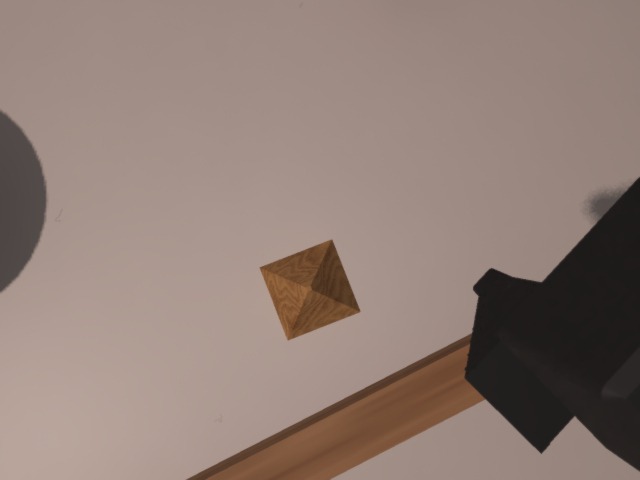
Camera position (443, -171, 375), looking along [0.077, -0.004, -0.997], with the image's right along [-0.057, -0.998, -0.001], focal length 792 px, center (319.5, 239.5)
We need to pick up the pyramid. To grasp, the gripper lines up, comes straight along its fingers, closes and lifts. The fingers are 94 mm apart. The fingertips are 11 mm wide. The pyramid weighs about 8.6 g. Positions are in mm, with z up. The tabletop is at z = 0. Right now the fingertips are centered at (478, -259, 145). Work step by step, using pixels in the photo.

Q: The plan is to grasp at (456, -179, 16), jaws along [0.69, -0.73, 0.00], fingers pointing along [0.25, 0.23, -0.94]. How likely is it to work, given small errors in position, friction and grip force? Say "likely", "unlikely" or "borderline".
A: Open fingertips: (264, 347) and (406, 197)
Their height above the table: 16 mm
Way in: clear.
The fingers overlap it by 11 mm from their tips.
They meet a corner or a slope.
That's too steep for friction to hold.
Answer: unlikely
